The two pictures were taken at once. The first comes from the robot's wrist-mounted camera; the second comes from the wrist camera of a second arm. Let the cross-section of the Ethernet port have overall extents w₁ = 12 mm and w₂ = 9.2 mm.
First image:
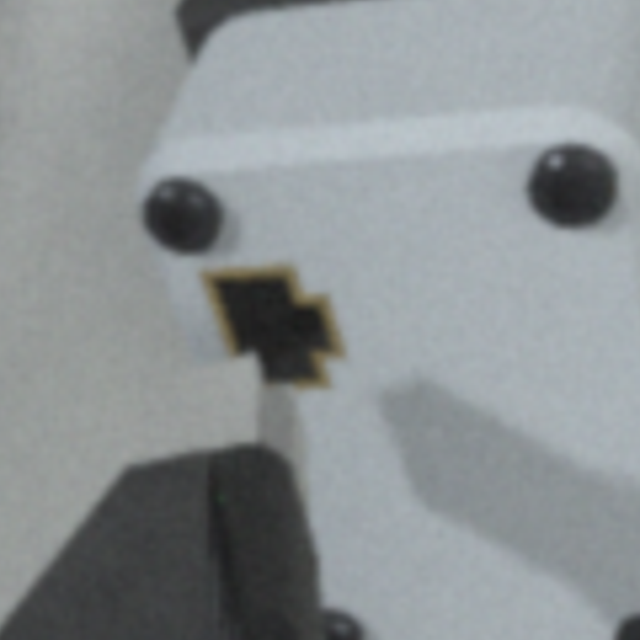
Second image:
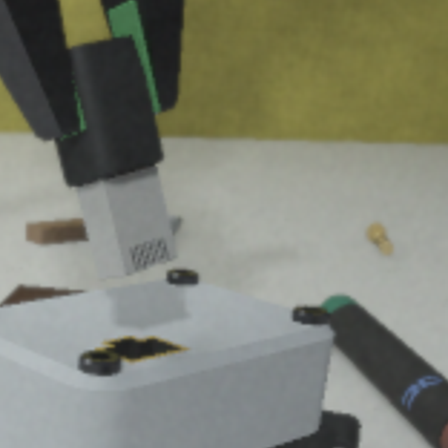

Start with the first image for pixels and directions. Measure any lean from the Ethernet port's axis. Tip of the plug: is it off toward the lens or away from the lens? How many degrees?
Away from the lens, 16.6°
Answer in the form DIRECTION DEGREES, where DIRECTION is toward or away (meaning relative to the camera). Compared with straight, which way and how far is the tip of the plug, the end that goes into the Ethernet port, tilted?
away 16.6
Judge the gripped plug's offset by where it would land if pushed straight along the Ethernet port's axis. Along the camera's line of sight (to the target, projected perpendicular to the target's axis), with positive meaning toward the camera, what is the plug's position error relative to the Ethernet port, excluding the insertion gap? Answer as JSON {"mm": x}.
{"mm": 2}
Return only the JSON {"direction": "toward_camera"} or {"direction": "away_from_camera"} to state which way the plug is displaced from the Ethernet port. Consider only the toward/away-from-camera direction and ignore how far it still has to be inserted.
{"direction": "toward_camera"}
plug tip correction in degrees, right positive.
11.3
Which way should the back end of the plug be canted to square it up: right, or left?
It should be canted left.
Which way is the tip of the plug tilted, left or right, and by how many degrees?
Left, 11.3 degrees
